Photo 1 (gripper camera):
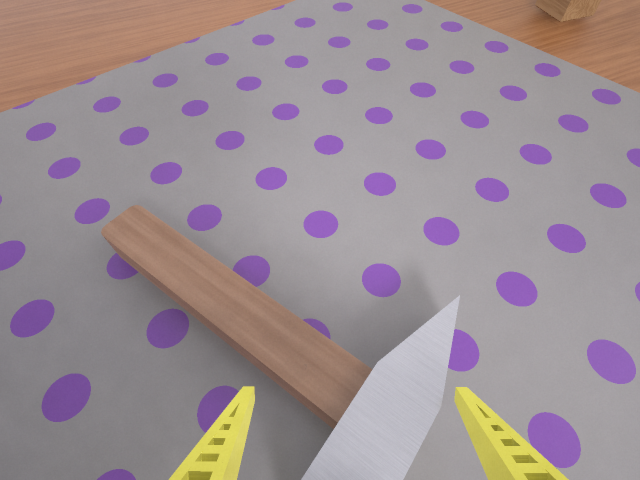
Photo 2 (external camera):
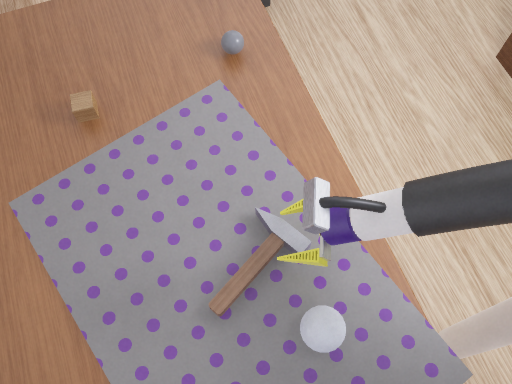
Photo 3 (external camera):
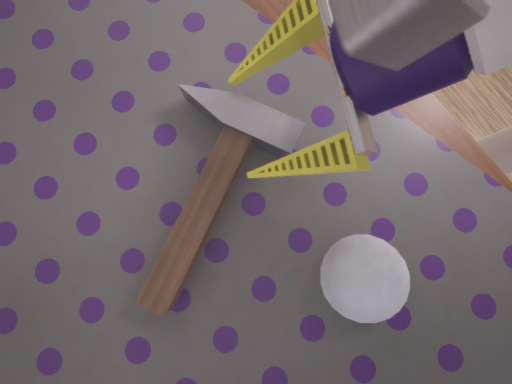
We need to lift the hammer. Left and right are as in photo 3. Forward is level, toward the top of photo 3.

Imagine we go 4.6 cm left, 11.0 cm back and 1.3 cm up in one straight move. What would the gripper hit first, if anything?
Nothing
